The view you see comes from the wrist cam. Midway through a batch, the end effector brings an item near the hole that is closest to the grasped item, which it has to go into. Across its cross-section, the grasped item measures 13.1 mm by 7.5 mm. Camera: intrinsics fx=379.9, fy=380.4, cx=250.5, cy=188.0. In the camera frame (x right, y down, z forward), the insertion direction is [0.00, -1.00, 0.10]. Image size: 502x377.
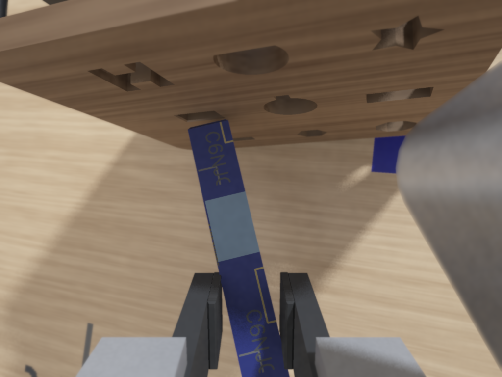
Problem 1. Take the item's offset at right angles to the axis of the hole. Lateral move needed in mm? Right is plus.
-2.9 mm

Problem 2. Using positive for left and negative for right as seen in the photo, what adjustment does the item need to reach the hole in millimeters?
+2.9 mm

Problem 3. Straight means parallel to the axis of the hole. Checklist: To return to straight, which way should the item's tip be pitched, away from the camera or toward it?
The tip should be pitched 6° toward the camera.

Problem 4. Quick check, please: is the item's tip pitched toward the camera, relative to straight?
No

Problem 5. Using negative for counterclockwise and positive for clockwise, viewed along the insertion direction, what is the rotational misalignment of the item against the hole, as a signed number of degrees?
+20°

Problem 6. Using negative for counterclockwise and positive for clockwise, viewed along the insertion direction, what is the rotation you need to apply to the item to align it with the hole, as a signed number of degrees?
-20°

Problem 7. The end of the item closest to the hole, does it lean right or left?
It leans left.

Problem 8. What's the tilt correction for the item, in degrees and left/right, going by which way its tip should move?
13° right
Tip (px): (208, 126)
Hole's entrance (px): (199, 116)
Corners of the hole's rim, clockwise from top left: (175, 115), (213, 111), (223, 118), (187, 121)
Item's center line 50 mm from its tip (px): (244, 280)
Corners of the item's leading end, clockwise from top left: (190, 127), (225, 119), (226, 125), (193, 133)
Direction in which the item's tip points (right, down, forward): [-0.23, -0.96, 0.17]
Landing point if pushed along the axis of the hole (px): (208, 118)
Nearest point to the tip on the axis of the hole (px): (199, 125)
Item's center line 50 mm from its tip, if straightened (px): (207, 283)
